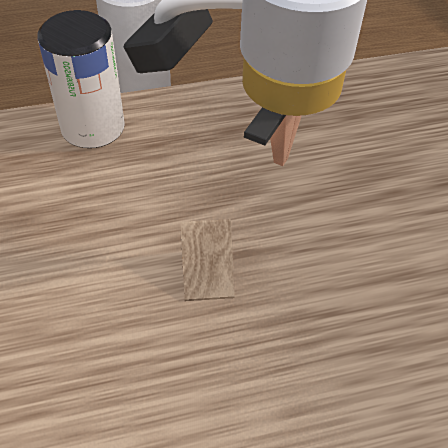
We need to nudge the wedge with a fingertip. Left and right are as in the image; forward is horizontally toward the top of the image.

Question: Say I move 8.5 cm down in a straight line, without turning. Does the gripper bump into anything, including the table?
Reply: No
